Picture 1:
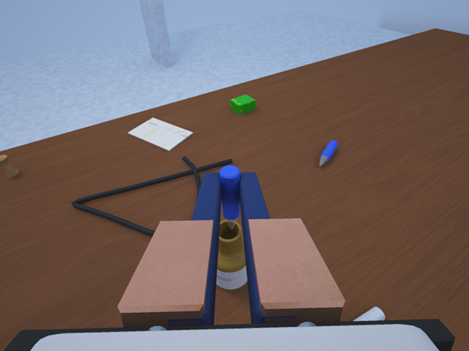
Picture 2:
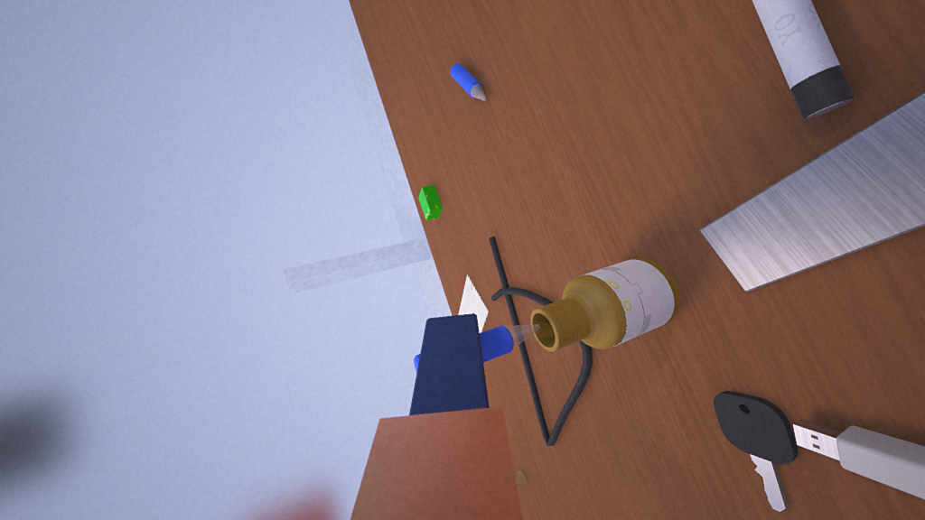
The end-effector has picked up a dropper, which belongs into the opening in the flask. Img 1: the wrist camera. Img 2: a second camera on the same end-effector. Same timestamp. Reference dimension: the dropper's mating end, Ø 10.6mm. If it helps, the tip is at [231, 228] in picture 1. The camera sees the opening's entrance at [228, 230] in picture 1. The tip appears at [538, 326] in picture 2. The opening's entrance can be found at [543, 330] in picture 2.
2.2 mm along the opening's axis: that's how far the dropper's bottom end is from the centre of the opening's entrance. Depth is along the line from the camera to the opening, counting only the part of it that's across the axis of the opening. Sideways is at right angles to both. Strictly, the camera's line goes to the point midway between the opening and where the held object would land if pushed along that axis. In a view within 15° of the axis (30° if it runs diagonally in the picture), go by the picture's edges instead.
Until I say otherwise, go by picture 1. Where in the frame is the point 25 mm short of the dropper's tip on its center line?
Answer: [230, 207]
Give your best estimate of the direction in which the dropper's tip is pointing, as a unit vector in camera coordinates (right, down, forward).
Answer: [0.02, 0.73, 0.68]
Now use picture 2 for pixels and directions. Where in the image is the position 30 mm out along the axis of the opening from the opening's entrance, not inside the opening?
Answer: [487, 351]
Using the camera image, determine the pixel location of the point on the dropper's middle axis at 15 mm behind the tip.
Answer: [511, 336]
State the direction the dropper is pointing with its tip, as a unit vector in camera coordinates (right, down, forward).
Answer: [0.91, -0.23, 0.35]
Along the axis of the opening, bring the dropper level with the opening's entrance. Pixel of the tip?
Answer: [542, 324]
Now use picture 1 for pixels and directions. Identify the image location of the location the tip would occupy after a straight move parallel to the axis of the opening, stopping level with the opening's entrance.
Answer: [231, 229]
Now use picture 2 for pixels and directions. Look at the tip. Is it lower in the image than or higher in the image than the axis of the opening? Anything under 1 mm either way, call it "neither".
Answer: higher
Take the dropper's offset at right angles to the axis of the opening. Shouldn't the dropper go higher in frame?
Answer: No
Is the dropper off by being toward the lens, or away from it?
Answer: Toward the lens, 1.4 mm.
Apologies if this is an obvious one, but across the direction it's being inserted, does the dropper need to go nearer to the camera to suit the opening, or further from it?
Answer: further
